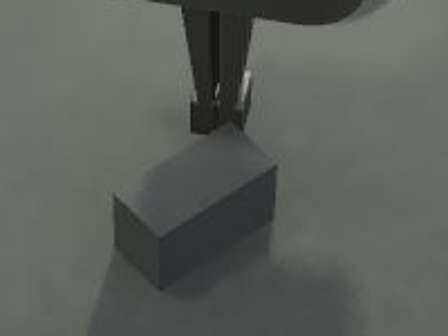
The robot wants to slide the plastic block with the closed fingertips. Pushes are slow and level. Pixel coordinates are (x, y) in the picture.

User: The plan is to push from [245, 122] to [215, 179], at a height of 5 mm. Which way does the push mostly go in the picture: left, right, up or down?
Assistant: down

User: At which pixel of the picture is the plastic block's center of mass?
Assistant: [195, 206]

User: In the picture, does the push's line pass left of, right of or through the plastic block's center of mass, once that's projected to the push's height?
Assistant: Through it

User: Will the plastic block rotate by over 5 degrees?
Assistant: No
